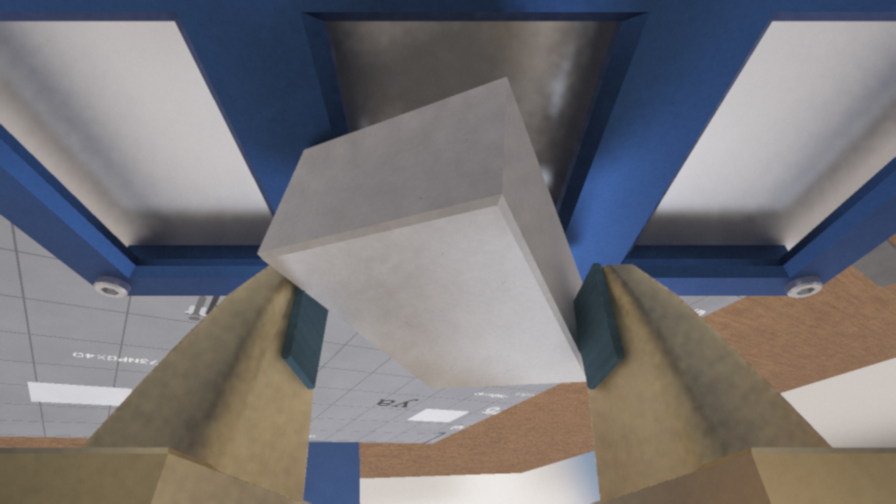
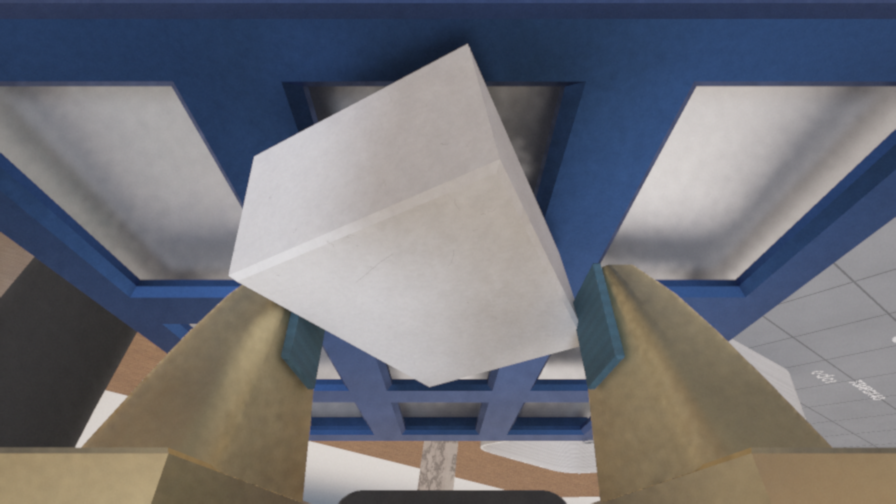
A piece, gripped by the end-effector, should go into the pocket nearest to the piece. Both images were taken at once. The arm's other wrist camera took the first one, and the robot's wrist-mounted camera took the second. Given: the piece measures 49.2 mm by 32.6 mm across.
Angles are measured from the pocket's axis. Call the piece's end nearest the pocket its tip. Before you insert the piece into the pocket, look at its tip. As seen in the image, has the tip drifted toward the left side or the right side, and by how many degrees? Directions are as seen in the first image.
The right side, 6 degrees
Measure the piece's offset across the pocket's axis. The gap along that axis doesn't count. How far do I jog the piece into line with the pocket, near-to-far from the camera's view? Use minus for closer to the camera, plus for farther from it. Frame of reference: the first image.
-6.2 mm
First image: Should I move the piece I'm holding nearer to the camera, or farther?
I should move it nearer.
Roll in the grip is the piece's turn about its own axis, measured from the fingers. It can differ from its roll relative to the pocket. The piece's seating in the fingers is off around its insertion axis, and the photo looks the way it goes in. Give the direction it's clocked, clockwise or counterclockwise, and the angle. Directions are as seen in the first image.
counterclockwise, 26°
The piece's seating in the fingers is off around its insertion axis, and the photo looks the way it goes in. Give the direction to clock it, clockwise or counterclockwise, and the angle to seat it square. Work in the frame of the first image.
clockwise, 26°
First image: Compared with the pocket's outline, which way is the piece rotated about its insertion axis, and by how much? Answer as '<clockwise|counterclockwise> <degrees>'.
counterclockwise 26
